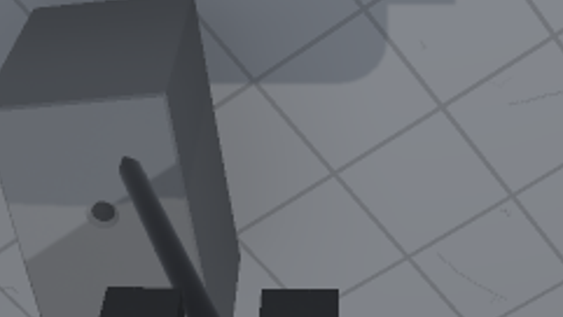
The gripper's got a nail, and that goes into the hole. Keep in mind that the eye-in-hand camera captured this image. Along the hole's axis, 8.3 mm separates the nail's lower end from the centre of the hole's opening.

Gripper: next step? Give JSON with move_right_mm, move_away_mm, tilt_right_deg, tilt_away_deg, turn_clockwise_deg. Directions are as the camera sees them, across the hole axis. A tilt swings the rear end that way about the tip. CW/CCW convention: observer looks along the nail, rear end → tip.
{"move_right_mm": -0.9, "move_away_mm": 19.9, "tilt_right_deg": -15, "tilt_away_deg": 16, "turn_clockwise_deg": 0}
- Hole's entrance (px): [102, 214]
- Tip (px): [124, 157]
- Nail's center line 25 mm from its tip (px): [150, 211]
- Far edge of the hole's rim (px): [99, 223]
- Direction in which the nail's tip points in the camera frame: [-0.34, -0.27, 0.90]
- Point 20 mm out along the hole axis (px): [84, 276]
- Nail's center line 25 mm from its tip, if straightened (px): [100, 237]
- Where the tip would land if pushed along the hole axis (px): [131, 134]
